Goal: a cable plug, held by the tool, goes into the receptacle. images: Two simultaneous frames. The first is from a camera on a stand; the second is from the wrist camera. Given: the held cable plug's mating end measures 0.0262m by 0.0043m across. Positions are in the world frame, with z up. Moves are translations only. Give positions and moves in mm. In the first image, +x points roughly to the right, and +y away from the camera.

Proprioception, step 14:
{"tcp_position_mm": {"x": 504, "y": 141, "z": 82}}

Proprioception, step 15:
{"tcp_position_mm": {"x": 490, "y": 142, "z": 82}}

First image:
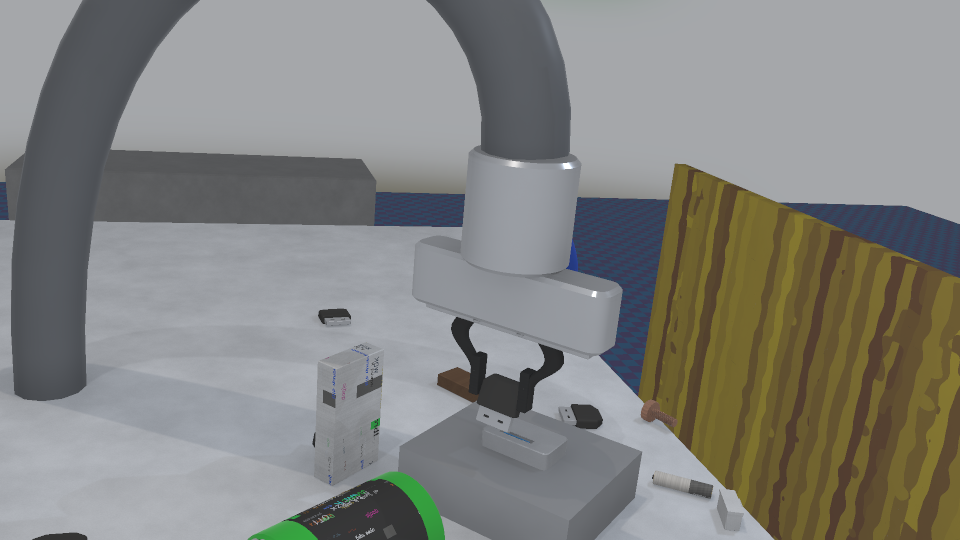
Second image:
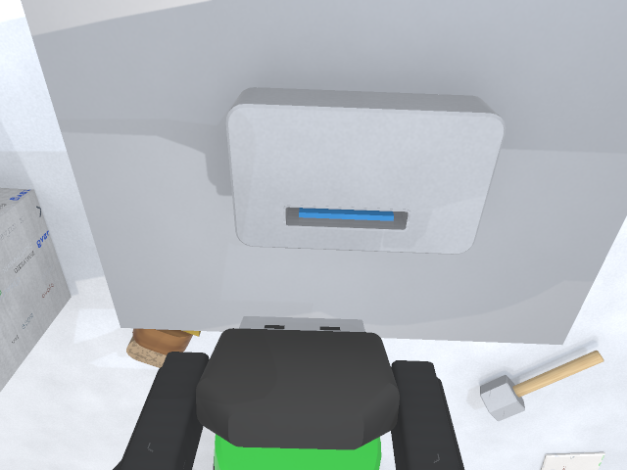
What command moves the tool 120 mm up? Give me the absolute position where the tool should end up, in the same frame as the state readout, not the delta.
{"x": 490, "y": 142, "z": 202}
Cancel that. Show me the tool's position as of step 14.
{"x": 504, "y": 141, "z": 82}
